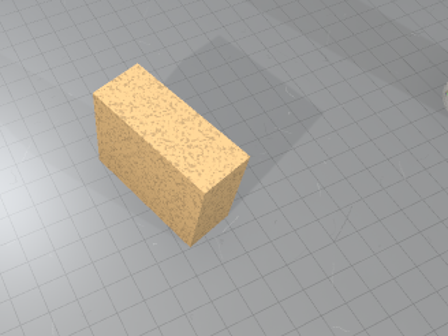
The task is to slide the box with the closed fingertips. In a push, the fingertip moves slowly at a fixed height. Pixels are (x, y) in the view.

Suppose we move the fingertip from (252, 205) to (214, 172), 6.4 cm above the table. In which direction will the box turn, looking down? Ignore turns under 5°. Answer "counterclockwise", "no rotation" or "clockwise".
no rotation
